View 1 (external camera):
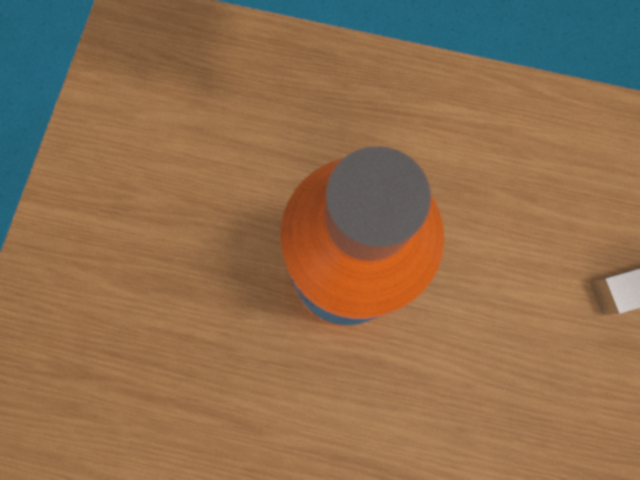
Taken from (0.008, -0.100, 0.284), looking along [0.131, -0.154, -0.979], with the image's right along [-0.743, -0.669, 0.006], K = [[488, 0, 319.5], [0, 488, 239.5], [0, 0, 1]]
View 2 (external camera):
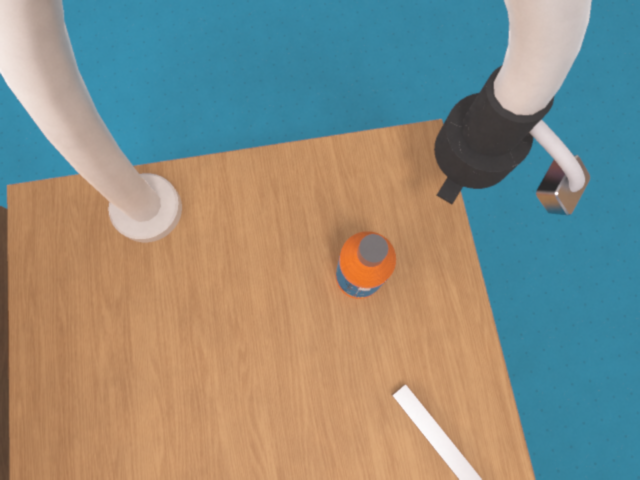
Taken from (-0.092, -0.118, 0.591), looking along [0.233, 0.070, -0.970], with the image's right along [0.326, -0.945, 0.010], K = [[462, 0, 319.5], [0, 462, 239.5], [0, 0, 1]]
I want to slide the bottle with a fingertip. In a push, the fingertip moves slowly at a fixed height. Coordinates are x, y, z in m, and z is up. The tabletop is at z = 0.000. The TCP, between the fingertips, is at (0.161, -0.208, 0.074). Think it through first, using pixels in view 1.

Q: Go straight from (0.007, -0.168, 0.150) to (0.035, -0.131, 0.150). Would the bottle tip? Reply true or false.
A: Center of mass: (353, 255)
Path: (478, 164) to (318, 192)
The push is 0.150 m up, and the edge of the base is 0.030 m past the center of mass.
Tipping takes table friction over about 0.2, and most tables have more.
Answer: true
